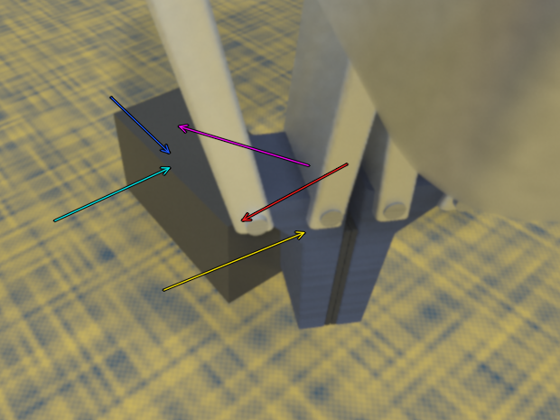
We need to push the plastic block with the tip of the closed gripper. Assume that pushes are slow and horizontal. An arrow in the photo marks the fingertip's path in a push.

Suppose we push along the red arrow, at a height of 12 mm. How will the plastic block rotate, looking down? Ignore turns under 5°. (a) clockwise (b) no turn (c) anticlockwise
a
